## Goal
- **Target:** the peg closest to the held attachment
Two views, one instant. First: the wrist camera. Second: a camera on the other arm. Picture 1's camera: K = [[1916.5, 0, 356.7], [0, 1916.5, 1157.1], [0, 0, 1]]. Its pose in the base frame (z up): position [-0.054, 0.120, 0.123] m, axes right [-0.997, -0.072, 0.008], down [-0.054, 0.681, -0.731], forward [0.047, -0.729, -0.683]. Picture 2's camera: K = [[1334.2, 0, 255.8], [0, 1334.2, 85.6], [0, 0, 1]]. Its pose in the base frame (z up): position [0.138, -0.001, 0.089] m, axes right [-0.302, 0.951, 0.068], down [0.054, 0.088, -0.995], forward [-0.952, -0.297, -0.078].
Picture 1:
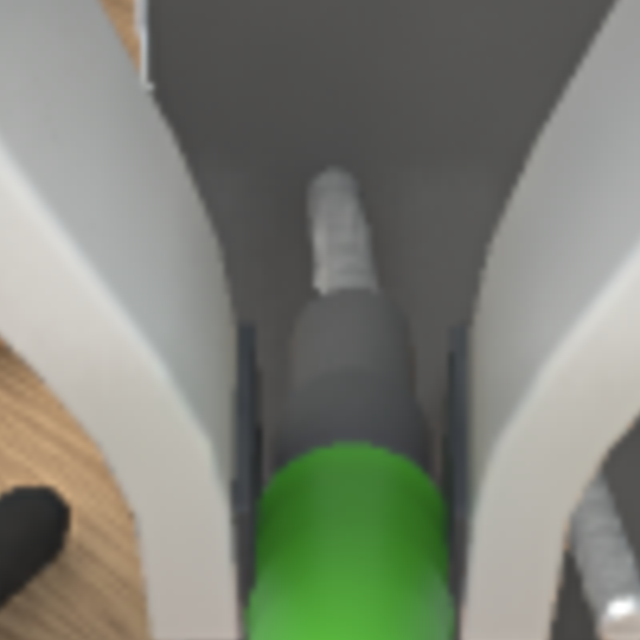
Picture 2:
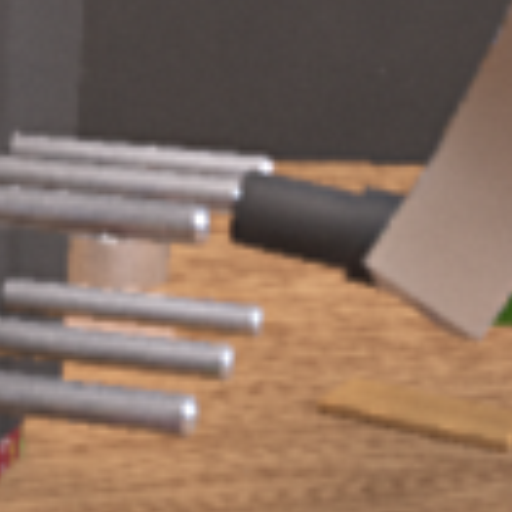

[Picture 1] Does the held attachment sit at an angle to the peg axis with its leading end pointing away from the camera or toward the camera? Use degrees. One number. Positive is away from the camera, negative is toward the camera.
-6.3
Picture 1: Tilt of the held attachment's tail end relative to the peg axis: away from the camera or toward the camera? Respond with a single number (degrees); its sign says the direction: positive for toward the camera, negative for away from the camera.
-6.3
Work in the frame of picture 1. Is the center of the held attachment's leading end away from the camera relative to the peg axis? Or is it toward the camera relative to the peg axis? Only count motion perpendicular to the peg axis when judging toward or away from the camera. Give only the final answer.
toward
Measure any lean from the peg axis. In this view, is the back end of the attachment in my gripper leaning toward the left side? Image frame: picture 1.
Yes
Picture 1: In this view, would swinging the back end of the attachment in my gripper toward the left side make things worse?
Yes
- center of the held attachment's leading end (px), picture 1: (353, 346)
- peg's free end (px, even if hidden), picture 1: (362, 365)
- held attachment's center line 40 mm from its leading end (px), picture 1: (350, 600)
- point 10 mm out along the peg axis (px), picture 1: (369, 407)
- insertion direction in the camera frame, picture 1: [-0.06, -0.68, 0.73]
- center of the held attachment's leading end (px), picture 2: (241, 205)
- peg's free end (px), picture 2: (206, 226)
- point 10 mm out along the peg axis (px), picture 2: (275, 233)
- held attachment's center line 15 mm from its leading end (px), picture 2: (343, 230)
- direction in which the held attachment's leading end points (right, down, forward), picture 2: [-0.95, -0.21, 0.22]
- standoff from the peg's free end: 5.1 mm
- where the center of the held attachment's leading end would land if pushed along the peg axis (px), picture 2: (206, 202)
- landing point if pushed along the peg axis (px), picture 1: (349, 325)
